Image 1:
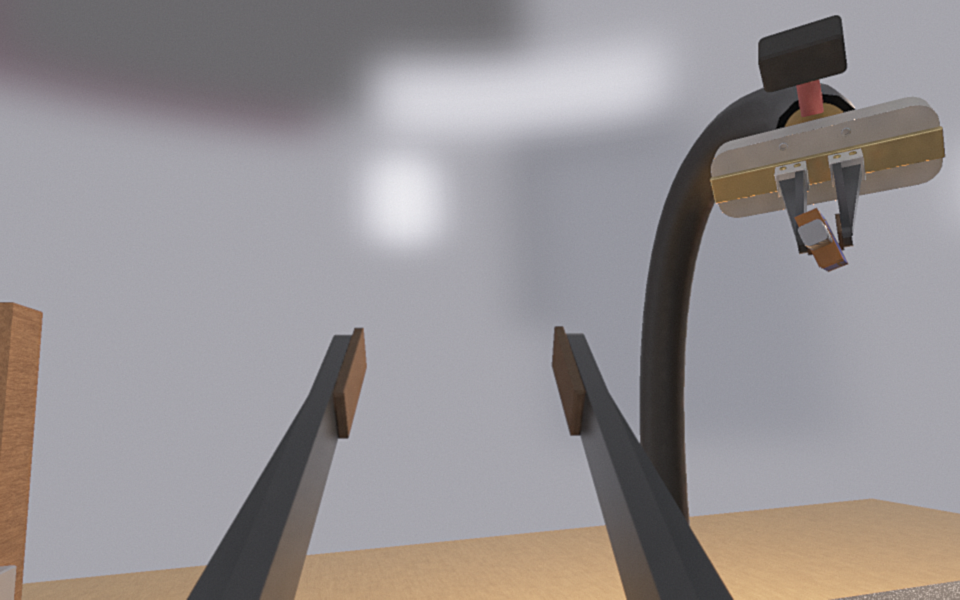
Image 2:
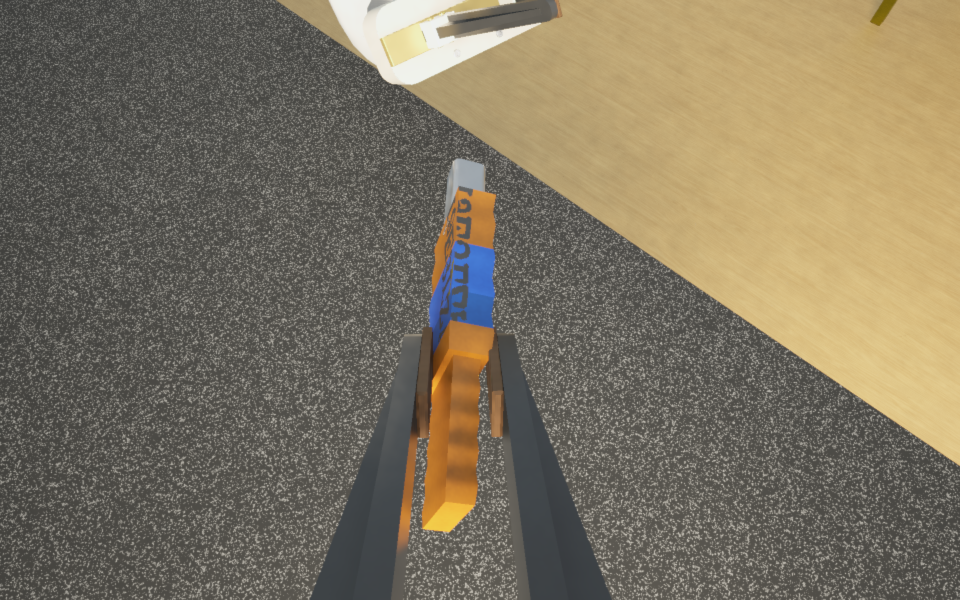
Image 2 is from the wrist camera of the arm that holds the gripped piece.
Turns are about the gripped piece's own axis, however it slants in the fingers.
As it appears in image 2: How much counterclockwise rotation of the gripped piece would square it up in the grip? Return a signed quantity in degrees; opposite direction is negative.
15.8
